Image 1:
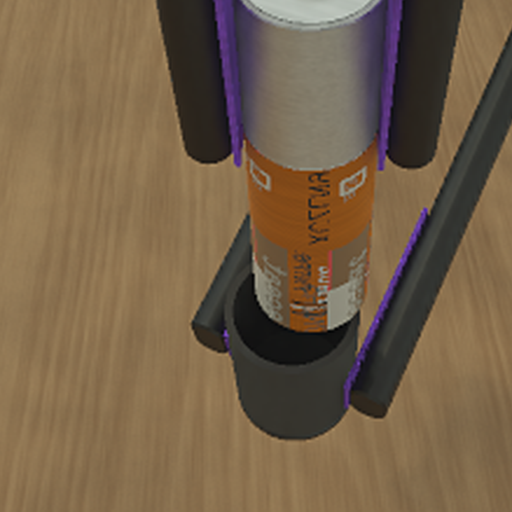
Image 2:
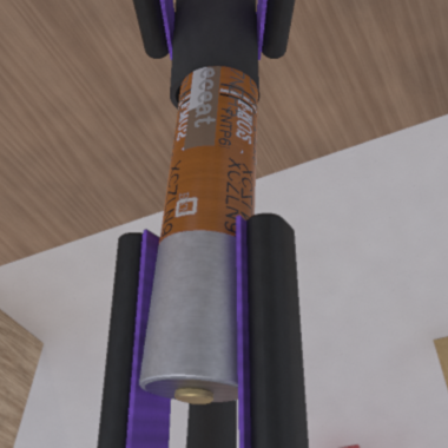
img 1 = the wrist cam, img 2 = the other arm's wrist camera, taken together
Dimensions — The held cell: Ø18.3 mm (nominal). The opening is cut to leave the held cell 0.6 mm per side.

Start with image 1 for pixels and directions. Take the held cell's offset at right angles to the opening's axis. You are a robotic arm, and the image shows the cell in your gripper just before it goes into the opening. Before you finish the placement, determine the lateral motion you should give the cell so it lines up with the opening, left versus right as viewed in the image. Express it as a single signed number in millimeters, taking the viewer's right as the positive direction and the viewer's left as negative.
-3.2 mm

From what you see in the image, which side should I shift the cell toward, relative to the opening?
The left

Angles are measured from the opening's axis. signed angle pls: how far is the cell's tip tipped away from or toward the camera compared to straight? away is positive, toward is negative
-8°

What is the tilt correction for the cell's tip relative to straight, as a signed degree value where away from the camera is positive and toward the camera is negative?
+8°

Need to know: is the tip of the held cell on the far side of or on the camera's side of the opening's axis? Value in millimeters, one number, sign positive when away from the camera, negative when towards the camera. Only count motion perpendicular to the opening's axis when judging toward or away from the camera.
3.8

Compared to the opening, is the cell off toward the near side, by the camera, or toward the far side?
Toward the far side, 3.8 mm.

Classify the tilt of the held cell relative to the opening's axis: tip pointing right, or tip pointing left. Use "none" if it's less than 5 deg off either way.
none

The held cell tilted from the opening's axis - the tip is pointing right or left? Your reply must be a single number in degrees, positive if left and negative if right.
0
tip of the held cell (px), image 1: (311, 285)
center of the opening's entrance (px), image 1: (292, 310)
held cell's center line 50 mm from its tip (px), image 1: (310, 66)
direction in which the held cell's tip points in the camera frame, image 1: [-0.01, 0.57, 0.82]
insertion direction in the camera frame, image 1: [-0.01, 0.45, 0.89]
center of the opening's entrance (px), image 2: (214, 97)
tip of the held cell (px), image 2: (219, 91)
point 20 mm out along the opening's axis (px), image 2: (213, 171)
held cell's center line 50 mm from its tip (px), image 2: (202, 300)
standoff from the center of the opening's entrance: 1.3 mm
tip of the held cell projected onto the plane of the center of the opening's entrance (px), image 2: (219, 86)
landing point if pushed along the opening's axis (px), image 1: (311, 288)

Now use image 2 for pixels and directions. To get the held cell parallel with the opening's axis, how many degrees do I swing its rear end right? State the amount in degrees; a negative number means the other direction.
3

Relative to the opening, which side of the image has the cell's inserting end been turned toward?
Right
